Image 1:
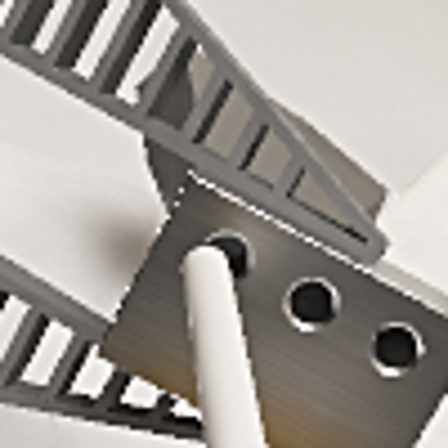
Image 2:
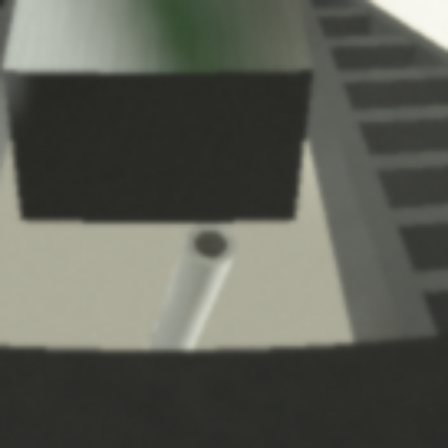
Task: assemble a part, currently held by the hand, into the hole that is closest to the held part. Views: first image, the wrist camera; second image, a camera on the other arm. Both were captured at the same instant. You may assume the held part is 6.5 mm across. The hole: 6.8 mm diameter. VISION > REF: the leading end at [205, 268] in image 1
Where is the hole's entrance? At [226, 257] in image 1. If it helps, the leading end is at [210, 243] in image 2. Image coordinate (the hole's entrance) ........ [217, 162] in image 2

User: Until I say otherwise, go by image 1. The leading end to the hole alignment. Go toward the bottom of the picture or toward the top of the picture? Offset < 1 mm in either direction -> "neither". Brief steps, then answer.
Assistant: Leading end at [205, 268], hole at [226, 257]
Gap along the axis ≈ 12.3 mm
Pushed straight in, it lands at [209, 252]
Its miss has a component of 4.9 px toward the top of the picture
Scale that way ≈ 6.58 px/mm
Offset = 4.9 / 6.58 = 0.7 mm
=> neither
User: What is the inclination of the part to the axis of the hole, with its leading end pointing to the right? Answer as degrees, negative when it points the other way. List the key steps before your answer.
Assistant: Leading end at [205, 268]
30 mm back along its center line: [222, 367]
If it were straight, that would be at [194, 314]
The difference has a component of 27.5 px to the right
At about 8.3 px/mm, that's 27.5 / 8.3 = 3.3 mm
Its back end leans asin(3.3 / 30) = 6° that way, so its leading end points to the left
=> -6
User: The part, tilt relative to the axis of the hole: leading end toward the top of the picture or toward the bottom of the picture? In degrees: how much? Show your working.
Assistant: Leading end at [205, 268]
30 mm back along its center line: [222, 367]
If it were straight, that would be at [194, 314]
The difference has a component of 54.4 px toward the bottom of the picture
At about 8.07 px/mm, that's 54.4 / 8.07 = 6.7 mm
Its back end leans asin(6.7 / 30) = 13° that way, so its leading end points toward the top of the picture
=> Up, 13°
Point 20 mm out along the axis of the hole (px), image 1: [221, 284]
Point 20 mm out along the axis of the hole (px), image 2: [212, 266]
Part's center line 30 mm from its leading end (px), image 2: [173, 336]
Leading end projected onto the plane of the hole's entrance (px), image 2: [213, 177]
